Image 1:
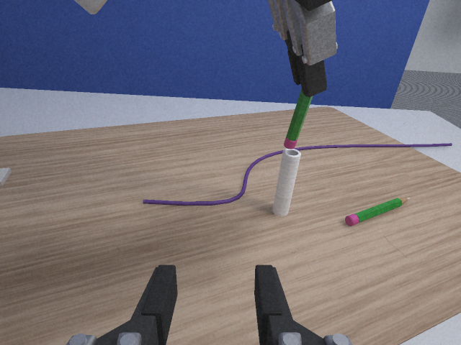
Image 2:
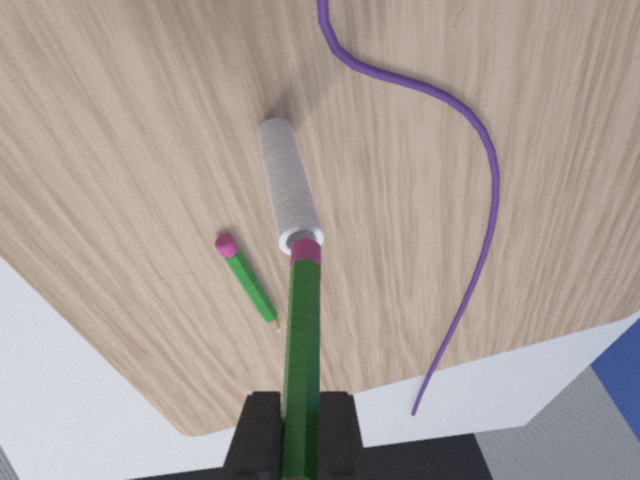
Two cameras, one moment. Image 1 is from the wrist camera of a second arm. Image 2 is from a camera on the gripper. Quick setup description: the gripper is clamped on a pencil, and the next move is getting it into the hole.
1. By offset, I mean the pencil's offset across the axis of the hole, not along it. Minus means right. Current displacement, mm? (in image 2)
-1 mm

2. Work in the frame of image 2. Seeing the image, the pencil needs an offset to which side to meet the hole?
The left

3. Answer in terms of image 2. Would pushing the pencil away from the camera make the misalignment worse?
No

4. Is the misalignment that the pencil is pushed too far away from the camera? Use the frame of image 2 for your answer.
No

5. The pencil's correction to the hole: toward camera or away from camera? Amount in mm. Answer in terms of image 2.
Away from camera, 4 mm.

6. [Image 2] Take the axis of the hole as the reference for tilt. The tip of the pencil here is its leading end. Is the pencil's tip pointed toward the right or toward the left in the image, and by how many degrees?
Toward the right, 12°

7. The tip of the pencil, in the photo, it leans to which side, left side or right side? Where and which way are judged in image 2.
right

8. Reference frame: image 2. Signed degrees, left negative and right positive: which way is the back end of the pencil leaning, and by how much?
-12°
